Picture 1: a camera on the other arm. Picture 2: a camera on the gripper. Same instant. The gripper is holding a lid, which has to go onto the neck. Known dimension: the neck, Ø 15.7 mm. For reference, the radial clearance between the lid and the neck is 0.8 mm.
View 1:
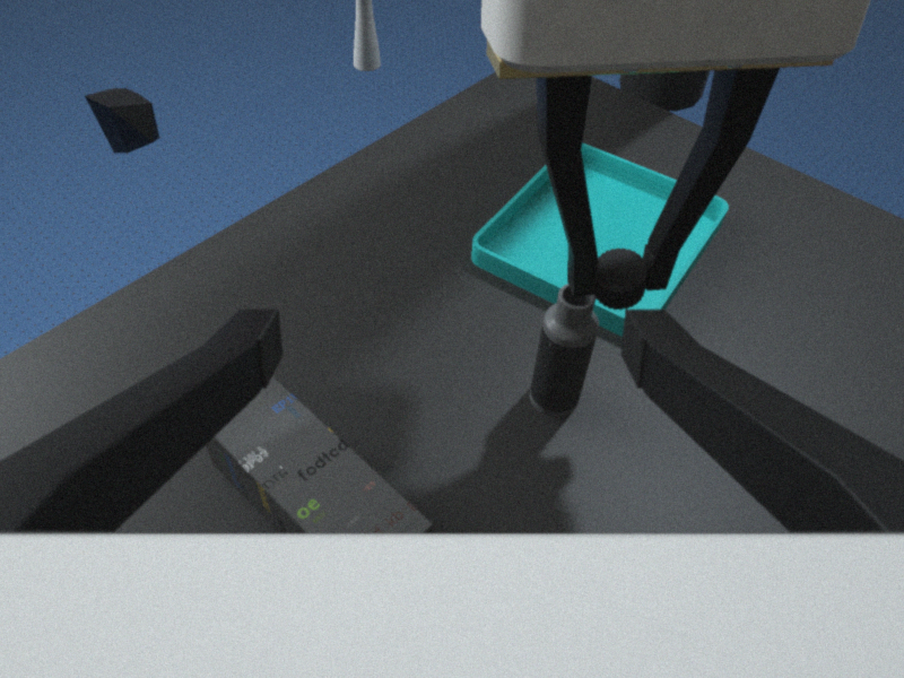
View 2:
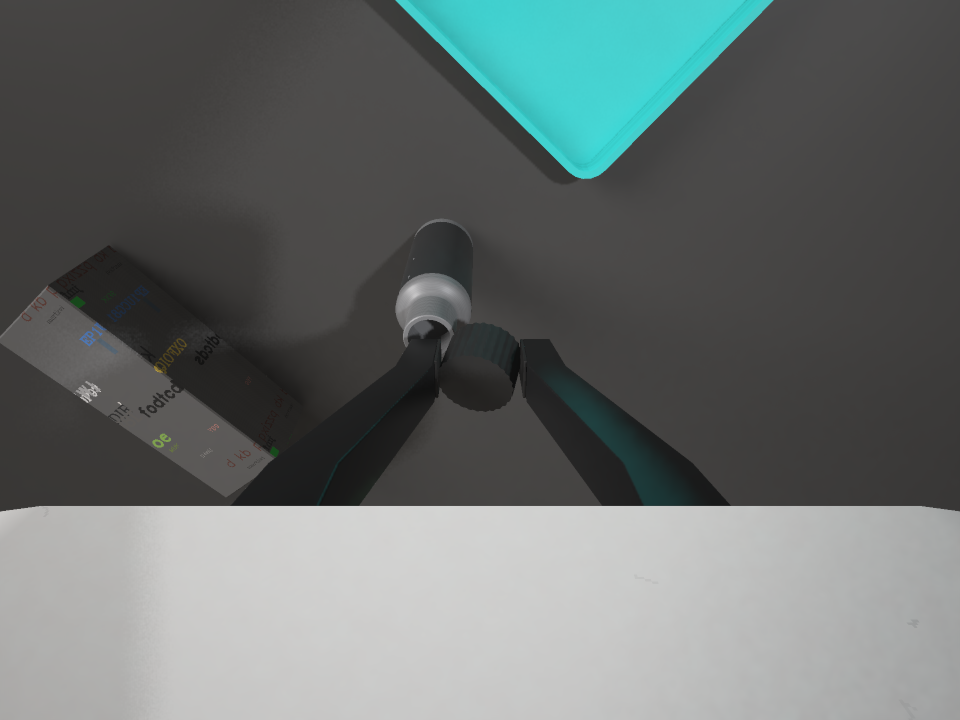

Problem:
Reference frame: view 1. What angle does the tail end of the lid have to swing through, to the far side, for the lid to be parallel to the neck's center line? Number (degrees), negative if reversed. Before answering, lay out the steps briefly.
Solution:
Leading end at (619, 288)
10 mm back along its center line: (619, 275)
If it were straight, that would be at (624, 270)
The difference has a component of 4.2 px to the near side
At about 1.67 px/mm, that's 4.2 / 1.67 = 2.5 mm
Its tail end leans asin(2.5 / 10) = 14° that way, so its leading end points to the far side
Answer: 14
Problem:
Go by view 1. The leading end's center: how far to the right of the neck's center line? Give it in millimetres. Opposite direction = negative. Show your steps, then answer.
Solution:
Leading end at (619, 288), neck at (577, 295)
Gap along the axis ≈ 4.4 mm
Pushed straight on, it lands at (616, 295)
Its miss has a component of 38.2 px right
Scale that way ≈ 2.4 px/mm
Offset = 38.2 / 2.4 = 15.9 mm
Answer: 15.9
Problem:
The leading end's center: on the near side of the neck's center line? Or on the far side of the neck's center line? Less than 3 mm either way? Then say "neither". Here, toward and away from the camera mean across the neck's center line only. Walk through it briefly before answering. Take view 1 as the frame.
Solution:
View 1: leading end at (619, 288), neck at (577, 295)
View 2: leading end at (485, 351), neck at (429, 338)
Let g be the gap along the axis, d the offset away from view 1's camera, and s the offset to the right in view 1
s ≈ 15.9 mm
In view 1 it looks 6.6 mm out along the axis: 0.71 g + 0.7 d - 0.02 s = 6.6
In view 2 it looks 1.2 mm out along the axis: 0.52 g - 0.83 d + 0.22 s = 1.2
Solving: g = 4.3 mm, d = 5.5 mm
Answer: Far side
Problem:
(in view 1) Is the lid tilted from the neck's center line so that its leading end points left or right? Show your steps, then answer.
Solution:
Leading end at (619, 288)
10 mm back along its center line: (619, 275)
If it were straight, that would be at (624, 270)
The difference has a component of 3.3 px left
At about 2.5 px/mm, that's 3.3 / 2.5 = 1.3 mm
Its tail end leans asin(1.3 / 10) = 7° that way, so its leading end points right
Answer: Right
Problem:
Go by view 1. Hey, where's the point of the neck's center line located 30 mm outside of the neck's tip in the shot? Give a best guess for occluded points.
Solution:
(589, 242)
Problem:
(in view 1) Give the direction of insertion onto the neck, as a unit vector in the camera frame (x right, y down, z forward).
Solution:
[-0.03, 0.65, 0.76]
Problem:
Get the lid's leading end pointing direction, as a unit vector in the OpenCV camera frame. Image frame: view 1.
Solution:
[0.17, 0.48, 0.86]
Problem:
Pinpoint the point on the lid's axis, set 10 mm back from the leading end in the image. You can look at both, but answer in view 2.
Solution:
(478, 375)
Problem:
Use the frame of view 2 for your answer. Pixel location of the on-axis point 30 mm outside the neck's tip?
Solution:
(420, 399)
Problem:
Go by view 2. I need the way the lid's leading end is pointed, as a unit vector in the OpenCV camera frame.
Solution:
[0.23, -0.67, 0.71]
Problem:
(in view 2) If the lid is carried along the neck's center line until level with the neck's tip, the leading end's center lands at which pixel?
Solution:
(485, 343)
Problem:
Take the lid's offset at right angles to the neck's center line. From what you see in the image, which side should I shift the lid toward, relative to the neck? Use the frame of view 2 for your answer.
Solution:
The left
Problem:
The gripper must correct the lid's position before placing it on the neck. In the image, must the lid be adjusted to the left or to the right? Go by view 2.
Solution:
To the left
